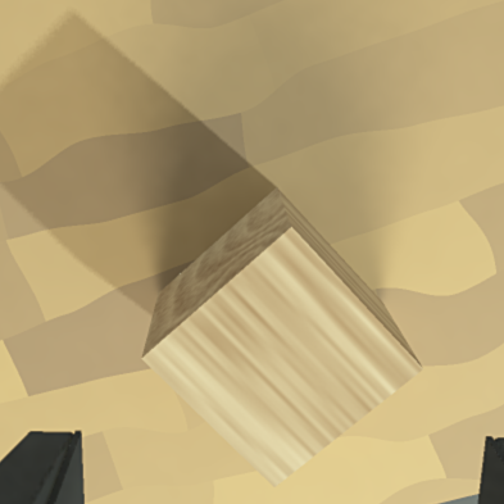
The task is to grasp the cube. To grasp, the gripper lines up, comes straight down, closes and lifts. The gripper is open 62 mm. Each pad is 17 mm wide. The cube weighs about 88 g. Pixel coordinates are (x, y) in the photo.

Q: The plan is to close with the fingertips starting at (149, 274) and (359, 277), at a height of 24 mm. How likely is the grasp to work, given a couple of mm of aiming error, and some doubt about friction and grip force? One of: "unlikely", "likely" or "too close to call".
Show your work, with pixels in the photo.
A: Way in: a finger hits the cube at (378, 320).
Answer: unlikely
